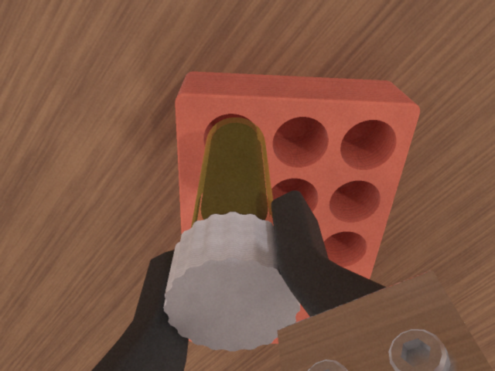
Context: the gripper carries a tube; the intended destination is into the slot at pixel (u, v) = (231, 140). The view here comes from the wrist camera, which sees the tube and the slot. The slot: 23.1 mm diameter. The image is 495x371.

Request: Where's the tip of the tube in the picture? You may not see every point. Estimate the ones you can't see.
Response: [235, 144]

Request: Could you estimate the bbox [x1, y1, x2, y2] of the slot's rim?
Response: [203, 113, 259, 165]

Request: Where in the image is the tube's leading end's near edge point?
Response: [236, 119]

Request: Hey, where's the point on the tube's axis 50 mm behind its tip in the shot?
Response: [233, 242]

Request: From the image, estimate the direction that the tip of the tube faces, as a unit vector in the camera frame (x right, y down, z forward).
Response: [-0.02, -0.53, 0.85]

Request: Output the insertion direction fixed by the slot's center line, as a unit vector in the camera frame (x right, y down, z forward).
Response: [-0.02, -0.52, 0.85]

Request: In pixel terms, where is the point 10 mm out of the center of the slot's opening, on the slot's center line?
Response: [231, 151]

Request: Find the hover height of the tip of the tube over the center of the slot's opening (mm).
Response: 28 mm

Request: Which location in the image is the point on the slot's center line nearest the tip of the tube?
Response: [230, 174]

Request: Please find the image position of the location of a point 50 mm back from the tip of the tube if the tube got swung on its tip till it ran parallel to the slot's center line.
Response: [233, 242]

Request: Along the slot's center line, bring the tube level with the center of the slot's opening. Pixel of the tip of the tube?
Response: [236, 113]

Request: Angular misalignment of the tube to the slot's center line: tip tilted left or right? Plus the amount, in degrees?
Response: Right, 0.1 degrees

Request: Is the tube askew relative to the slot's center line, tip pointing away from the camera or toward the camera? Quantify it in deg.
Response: Toward, 0.1 degrees

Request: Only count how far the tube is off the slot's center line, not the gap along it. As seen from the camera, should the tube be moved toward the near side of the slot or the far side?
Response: far
